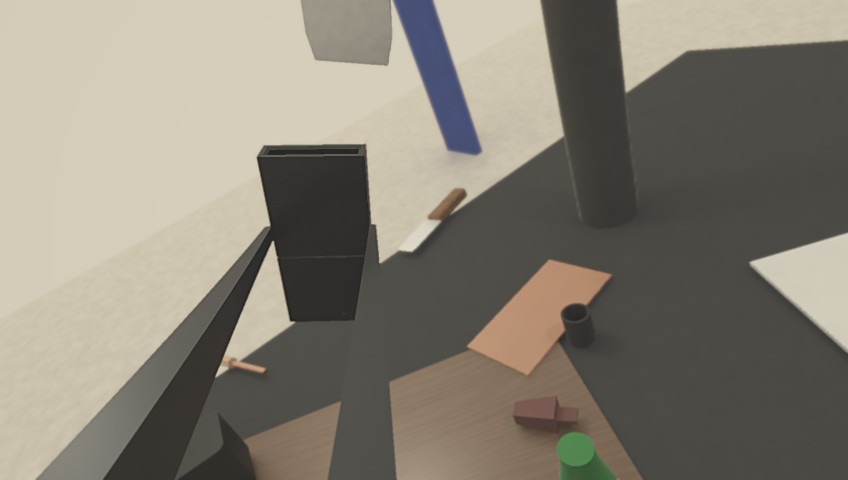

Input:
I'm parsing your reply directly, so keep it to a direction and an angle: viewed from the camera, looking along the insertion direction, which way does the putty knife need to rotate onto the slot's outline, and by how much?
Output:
counterclockwise 16°
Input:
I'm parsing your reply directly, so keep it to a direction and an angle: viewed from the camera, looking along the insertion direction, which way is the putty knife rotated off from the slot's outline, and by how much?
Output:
clockwise 16°
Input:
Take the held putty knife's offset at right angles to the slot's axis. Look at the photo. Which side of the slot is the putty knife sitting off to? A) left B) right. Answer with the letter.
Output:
B
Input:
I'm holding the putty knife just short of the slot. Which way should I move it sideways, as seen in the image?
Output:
Left.
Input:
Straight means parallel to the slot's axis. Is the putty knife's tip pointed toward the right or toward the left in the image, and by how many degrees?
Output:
Toward the right, 2°
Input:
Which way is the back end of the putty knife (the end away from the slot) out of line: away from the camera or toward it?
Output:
Toward it
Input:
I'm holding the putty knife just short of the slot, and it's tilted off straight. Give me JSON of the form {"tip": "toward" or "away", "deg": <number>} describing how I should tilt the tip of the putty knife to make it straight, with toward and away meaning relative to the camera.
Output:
{"tip": "toward", "deg": 5}
